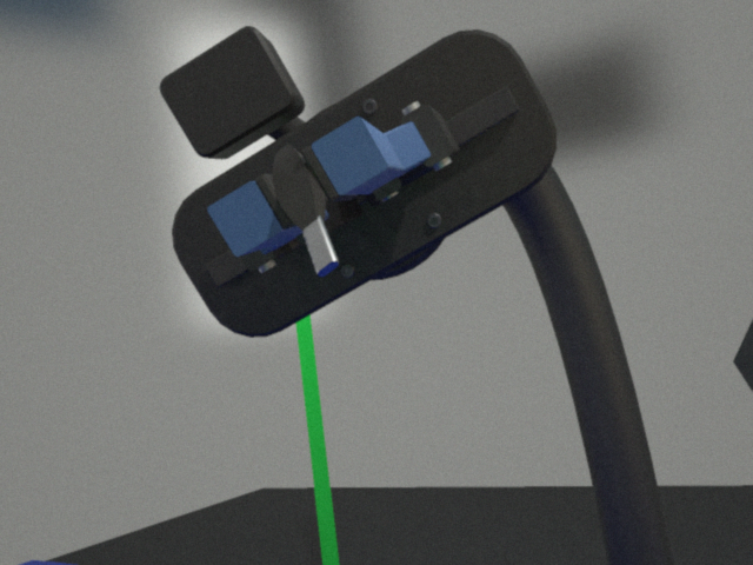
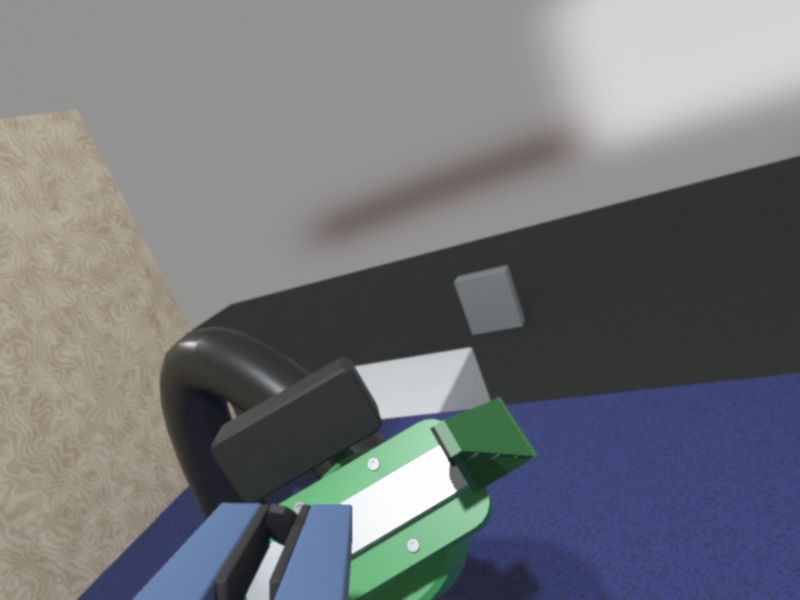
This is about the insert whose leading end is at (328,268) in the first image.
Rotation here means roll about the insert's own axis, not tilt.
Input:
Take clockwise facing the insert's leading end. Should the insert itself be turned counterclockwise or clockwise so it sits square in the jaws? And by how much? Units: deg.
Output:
10° clockwise
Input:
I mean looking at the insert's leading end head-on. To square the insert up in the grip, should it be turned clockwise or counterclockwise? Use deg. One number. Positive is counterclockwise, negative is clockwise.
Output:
-10
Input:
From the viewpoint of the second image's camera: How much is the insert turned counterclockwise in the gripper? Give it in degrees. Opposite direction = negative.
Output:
-10
